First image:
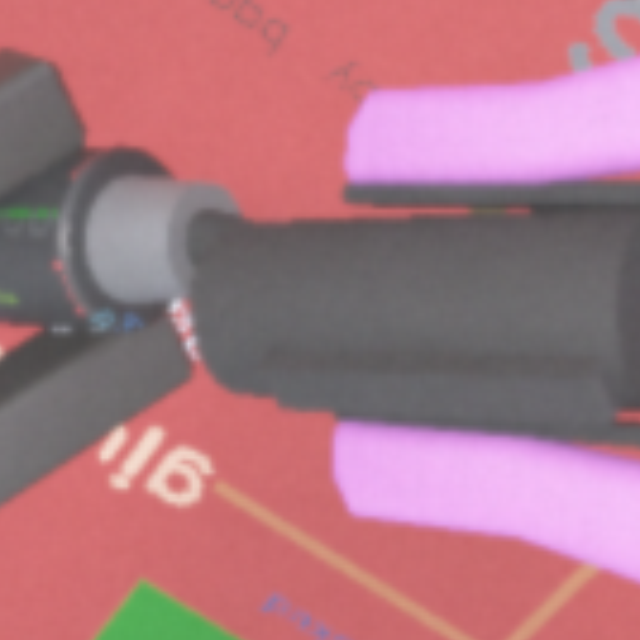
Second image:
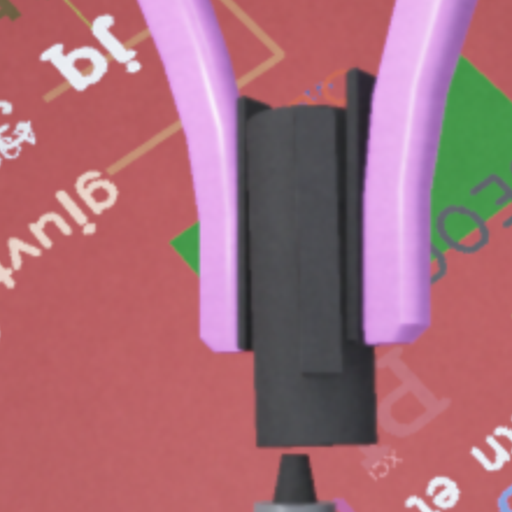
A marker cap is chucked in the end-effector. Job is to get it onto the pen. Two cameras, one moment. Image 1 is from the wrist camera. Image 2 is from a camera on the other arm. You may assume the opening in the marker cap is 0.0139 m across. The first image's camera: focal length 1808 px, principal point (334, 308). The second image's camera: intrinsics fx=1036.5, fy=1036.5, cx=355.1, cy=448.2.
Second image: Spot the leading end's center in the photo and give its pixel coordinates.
(316, 446)
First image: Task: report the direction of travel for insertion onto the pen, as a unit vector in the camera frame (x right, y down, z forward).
[-0.79, -0.04, 0.62]
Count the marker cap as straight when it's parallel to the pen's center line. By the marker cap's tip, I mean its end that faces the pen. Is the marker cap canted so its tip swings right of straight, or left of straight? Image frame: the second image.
Right
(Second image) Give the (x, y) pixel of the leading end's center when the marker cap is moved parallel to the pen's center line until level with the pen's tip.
(316, 455)
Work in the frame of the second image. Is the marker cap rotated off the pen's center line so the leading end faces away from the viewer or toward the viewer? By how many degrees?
Toward, 1°
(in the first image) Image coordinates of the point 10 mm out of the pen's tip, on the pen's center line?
(347, 243)
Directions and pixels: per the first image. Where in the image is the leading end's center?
(246, 308)
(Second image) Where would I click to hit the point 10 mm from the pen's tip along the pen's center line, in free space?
(294, 380)
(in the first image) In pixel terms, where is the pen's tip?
(260, 241)
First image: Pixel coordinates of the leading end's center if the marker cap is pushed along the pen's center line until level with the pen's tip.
(236, 308)
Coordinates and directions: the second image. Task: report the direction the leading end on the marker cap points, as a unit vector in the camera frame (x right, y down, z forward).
[0.03, 1.00, 0.00]
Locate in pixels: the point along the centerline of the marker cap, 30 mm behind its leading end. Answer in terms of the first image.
(534, 308)
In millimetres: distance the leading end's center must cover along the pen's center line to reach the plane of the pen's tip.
1.2 mm
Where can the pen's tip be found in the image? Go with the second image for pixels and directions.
(295, 454)
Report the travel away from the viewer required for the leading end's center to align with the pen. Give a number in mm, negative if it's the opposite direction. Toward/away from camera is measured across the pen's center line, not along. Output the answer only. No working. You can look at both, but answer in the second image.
+6.2
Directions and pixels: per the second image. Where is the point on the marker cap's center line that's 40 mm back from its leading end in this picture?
(307, 137)
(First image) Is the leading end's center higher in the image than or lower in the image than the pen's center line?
Lower
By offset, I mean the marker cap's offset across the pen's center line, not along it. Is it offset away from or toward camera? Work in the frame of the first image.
Toward
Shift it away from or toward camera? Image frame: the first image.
Away
